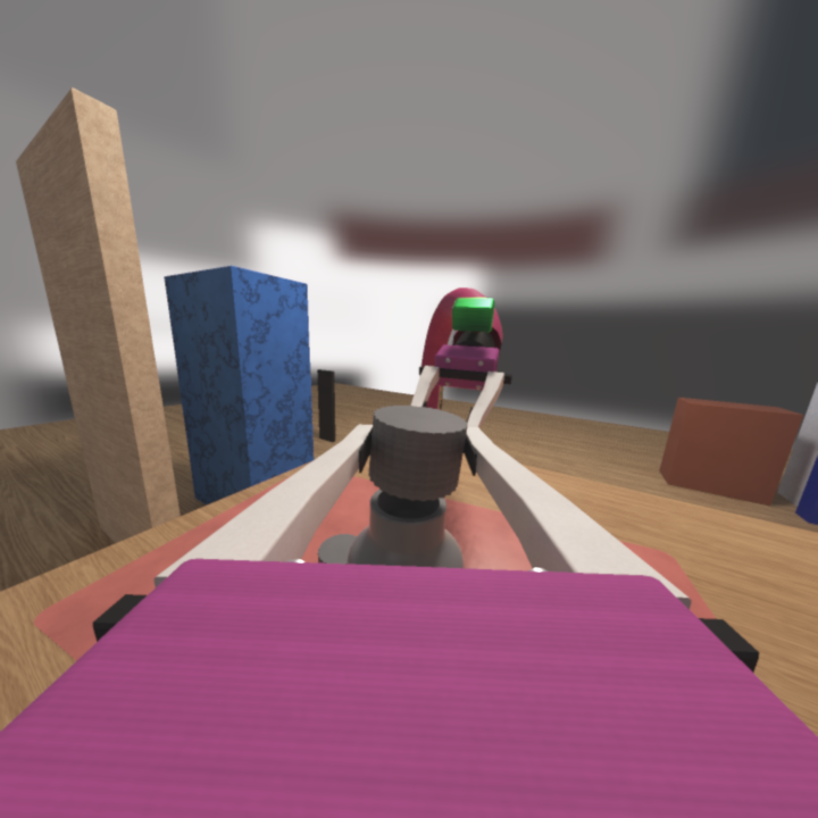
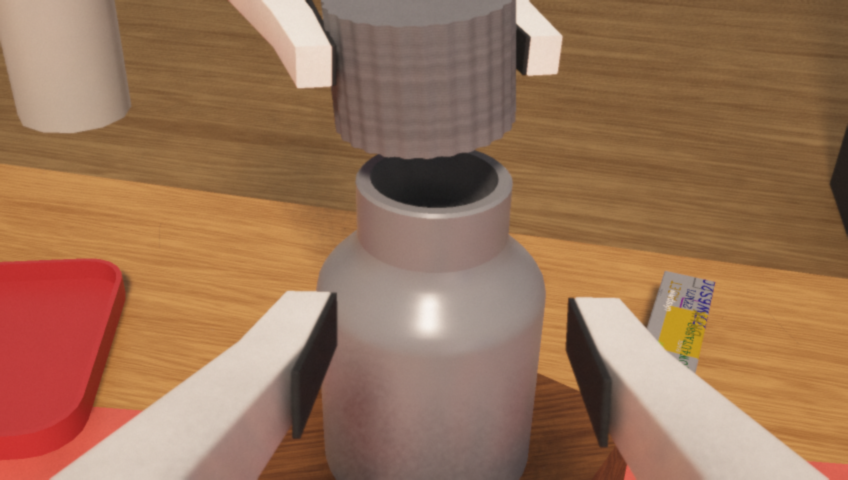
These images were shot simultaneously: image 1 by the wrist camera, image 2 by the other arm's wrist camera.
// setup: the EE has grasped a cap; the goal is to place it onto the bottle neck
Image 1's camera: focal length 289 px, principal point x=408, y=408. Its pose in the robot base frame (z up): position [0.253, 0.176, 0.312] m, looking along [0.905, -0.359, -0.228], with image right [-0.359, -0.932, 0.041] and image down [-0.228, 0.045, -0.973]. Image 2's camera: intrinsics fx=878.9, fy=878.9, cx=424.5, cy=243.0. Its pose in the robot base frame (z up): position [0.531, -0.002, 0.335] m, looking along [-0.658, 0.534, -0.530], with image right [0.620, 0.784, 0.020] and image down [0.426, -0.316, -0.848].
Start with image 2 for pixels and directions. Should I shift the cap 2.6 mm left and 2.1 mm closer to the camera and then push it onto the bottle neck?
Not yet. That move goes the wrong way. Swing the cap's tail end 4° right, pivoting on its lower end. Move the cap 2.6 mm right and 2.1 mm closer to the camera. Then guide it straight on.
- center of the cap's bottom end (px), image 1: x=413, y=476
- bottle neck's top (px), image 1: x=408, y=500
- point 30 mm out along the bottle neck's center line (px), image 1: x=410, y=445
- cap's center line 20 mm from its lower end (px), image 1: x=417, y=438
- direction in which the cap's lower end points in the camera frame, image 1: [-0.11, 0.96, 0.24]
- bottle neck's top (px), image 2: x=434, y=176
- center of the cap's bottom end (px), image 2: x=425, y=117
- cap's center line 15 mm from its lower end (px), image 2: x=422, y=59
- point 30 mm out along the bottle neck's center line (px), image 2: x=437, y=63
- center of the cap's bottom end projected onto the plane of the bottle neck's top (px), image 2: x=424, y=172
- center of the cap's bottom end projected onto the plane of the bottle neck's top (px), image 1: x=411, y=503
